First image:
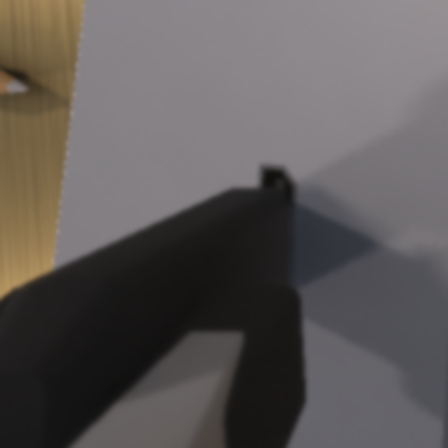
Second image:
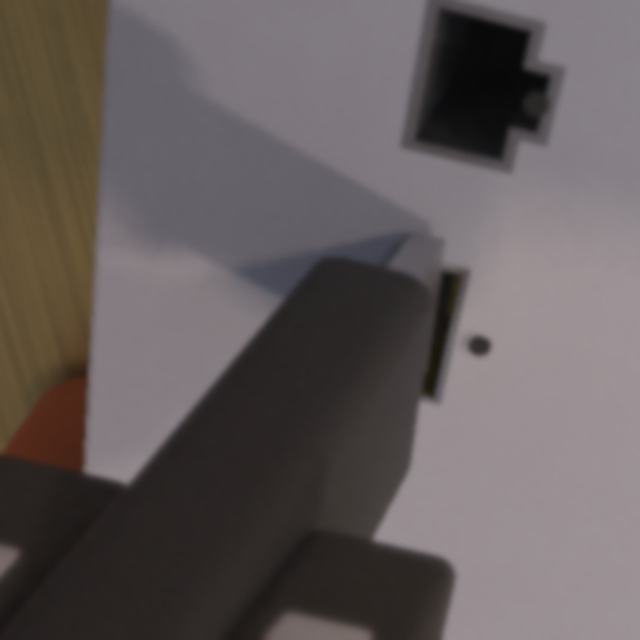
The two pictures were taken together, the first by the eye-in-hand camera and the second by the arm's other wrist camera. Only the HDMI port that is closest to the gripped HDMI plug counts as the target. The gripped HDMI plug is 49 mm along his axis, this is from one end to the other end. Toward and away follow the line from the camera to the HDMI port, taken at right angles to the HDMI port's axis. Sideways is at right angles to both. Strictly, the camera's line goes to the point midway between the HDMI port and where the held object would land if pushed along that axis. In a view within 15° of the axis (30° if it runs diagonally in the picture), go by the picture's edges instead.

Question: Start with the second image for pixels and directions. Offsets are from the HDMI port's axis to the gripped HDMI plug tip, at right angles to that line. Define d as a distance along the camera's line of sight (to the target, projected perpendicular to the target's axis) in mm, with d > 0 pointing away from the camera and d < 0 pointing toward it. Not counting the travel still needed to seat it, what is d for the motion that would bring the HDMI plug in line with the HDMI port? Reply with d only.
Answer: 3.5
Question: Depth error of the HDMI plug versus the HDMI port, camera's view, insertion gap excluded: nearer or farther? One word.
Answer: nearer
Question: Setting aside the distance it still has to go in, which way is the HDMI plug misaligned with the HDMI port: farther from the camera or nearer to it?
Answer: Nearer
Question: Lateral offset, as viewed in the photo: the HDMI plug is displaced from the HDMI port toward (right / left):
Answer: Left
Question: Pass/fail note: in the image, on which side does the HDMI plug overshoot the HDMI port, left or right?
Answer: Left
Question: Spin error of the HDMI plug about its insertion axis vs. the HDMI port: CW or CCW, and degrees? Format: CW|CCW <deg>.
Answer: CCW 3
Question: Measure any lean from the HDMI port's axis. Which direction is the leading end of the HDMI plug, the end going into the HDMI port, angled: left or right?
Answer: right
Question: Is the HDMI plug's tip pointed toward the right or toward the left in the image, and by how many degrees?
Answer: Toward the right, 6°
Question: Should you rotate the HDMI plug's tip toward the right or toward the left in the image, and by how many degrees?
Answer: Toward the left, 6°
